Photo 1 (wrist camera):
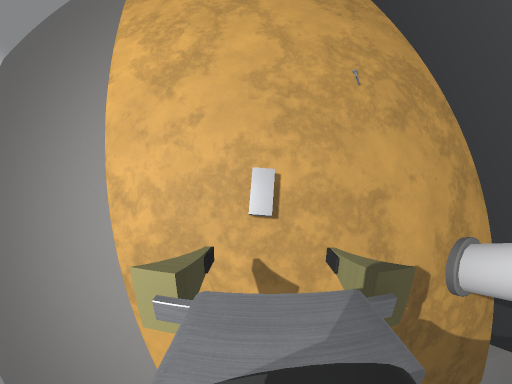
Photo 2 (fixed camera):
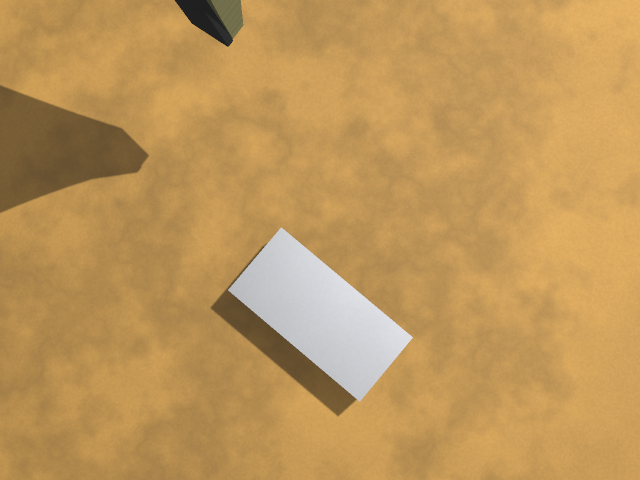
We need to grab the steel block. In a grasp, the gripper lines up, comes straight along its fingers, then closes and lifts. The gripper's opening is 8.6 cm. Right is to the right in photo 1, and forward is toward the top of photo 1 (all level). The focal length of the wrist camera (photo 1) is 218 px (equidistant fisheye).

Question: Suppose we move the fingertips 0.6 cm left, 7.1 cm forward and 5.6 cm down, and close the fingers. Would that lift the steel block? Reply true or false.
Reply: true

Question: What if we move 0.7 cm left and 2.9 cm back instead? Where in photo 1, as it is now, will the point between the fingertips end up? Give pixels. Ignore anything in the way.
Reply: (261, 291)

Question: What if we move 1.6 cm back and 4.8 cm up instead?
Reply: (275, 292)

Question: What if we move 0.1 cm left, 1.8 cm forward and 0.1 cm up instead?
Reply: (269, 231)

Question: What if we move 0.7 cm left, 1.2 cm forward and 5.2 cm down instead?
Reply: (261, 237)

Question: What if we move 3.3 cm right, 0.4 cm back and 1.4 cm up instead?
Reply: (319, 261)

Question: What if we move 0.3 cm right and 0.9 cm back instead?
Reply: (274, 266)

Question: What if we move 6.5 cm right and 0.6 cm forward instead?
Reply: (352, 243)

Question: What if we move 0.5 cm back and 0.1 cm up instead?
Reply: (270, 262)
